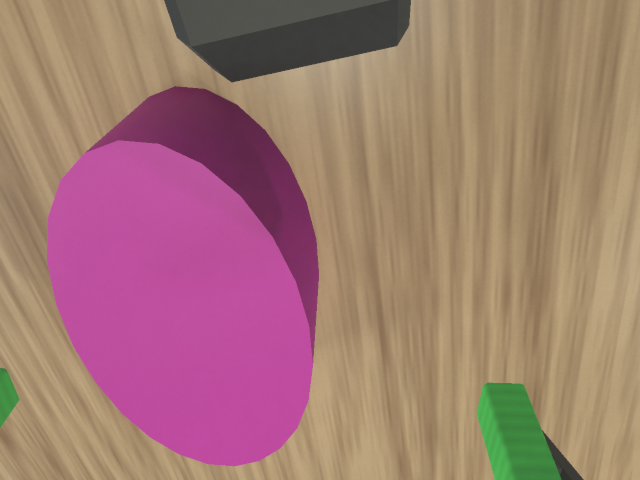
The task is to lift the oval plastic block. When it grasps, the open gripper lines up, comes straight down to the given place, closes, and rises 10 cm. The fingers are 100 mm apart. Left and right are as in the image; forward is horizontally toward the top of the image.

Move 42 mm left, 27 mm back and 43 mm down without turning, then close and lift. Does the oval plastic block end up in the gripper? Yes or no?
No
